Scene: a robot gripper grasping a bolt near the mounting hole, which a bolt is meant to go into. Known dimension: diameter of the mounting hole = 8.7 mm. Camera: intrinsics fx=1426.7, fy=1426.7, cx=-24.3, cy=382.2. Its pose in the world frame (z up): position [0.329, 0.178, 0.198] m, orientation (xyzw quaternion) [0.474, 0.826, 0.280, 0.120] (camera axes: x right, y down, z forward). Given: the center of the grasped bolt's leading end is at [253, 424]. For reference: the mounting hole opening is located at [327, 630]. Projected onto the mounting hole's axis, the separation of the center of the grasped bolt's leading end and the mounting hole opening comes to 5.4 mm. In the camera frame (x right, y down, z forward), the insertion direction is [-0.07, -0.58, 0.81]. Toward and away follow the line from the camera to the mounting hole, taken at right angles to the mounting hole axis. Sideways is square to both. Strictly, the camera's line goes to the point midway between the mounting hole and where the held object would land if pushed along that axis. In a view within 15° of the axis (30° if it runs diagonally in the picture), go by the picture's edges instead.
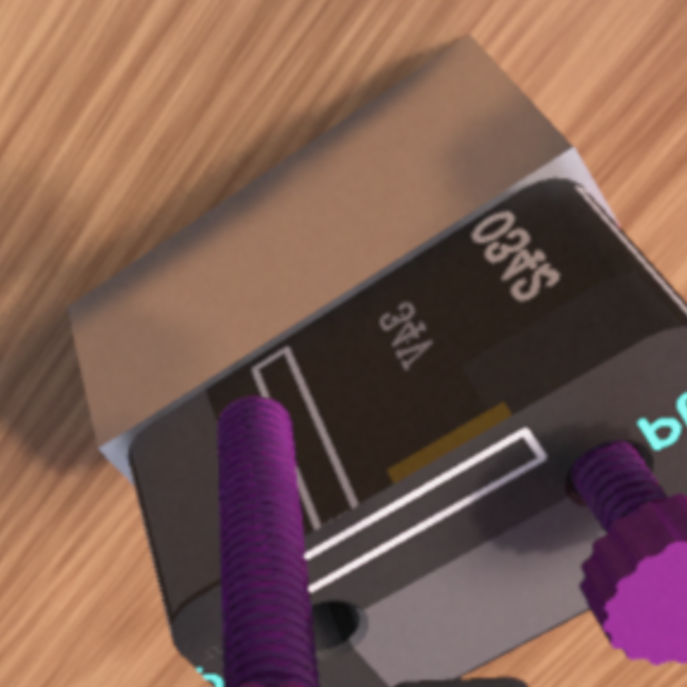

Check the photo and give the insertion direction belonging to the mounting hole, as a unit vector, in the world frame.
[0.00, 0.00, -1.00]
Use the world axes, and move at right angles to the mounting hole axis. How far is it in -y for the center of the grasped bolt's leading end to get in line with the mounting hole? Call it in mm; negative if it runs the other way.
-32
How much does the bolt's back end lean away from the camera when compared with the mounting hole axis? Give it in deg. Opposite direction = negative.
-7
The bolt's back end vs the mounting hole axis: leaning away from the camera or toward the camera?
Toward
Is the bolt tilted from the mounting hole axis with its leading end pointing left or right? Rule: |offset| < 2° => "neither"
Right
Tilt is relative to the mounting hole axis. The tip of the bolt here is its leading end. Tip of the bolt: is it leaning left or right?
Right.
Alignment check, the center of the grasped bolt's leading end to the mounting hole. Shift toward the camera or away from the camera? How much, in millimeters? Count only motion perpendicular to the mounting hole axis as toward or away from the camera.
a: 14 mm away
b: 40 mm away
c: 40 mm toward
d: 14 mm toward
b
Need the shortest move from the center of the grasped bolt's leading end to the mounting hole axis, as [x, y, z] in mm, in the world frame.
[23.7, 31.9, 0.0]
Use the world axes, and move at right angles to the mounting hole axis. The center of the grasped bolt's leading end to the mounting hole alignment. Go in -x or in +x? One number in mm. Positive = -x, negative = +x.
-24
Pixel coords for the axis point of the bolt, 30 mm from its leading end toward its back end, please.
[266, 611]
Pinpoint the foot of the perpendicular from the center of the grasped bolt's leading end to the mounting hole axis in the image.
[339, 662]
